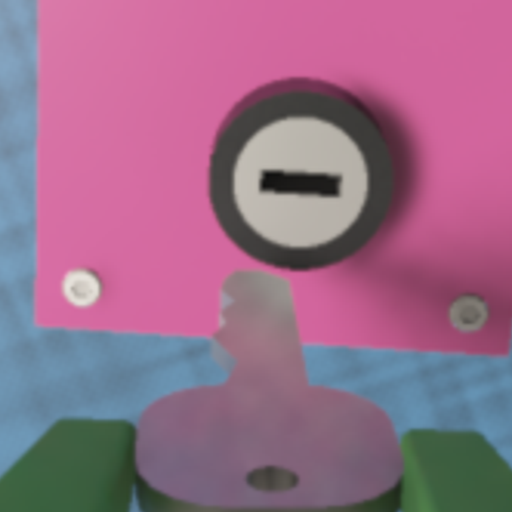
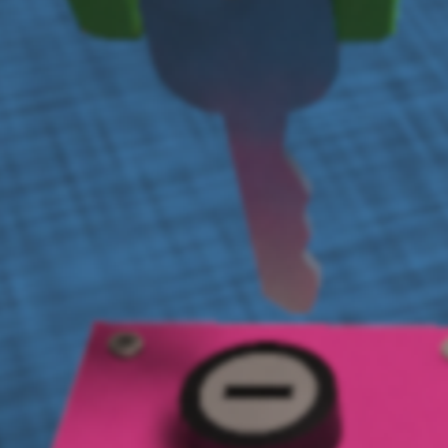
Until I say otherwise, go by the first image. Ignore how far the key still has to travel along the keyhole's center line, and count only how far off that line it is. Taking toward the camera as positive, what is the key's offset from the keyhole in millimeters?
-8.6 mm
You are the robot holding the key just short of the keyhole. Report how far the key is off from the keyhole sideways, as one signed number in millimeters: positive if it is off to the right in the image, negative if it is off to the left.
-5.8 mm
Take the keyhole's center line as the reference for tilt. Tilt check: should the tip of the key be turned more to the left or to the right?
right
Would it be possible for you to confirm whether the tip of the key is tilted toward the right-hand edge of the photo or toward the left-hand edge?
It is tilted toward the left-hand edge.
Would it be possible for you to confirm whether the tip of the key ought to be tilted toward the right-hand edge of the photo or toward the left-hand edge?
It ought to be tilted toward the right-hand edge.
